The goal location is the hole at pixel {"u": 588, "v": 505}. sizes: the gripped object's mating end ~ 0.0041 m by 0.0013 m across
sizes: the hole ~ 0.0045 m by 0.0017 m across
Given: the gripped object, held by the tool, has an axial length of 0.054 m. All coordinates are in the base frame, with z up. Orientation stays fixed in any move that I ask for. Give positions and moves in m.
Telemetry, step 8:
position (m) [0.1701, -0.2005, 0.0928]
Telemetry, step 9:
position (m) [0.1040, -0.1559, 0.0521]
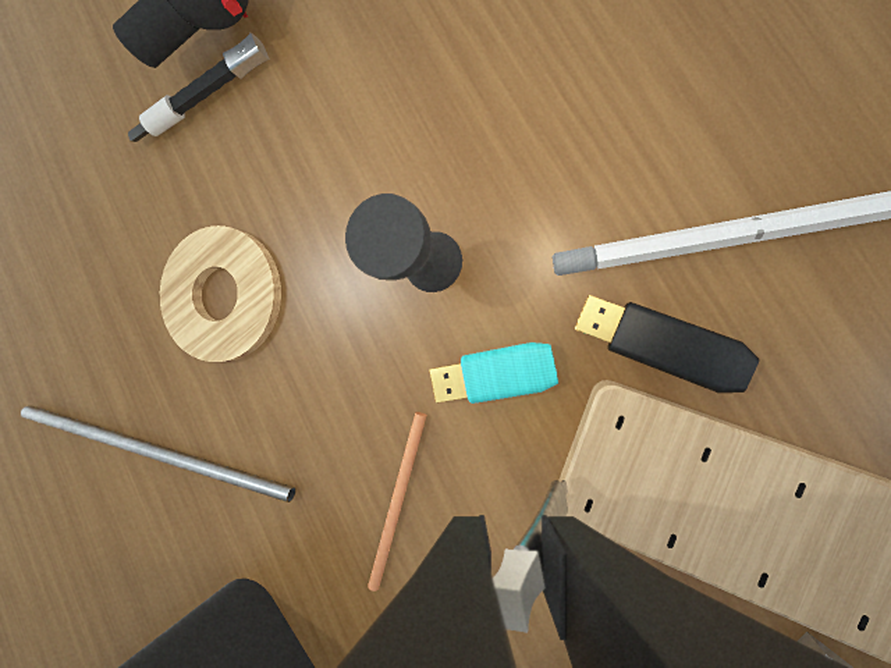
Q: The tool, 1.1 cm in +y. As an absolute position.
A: [0.1040, -0.1449, 0.0521]
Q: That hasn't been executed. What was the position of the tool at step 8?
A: [0.1701, -0.2005, 0.0928]
